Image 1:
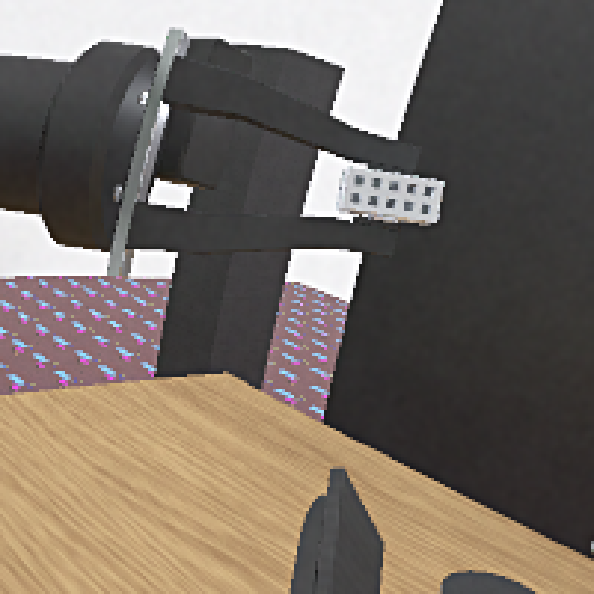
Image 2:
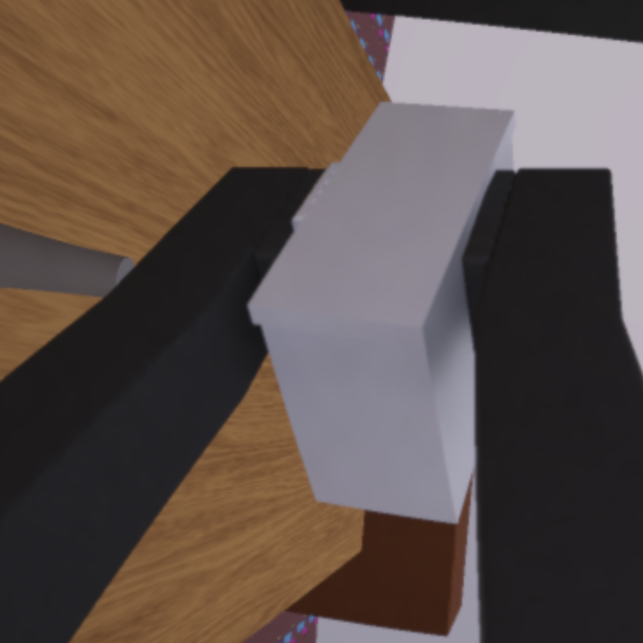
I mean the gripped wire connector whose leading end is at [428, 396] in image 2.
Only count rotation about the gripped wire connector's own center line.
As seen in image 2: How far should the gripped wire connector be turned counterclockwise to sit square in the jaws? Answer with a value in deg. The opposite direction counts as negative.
+5
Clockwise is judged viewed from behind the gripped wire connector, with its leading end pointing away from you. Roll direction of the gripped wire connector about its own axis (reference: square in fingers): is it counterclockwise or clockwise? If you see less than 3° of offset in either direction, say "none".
Clockwise
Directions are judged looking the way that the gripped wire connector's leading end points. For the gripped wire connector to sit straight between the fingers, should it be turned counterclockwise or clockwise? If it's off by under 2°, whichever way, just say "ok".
Counterclockwise
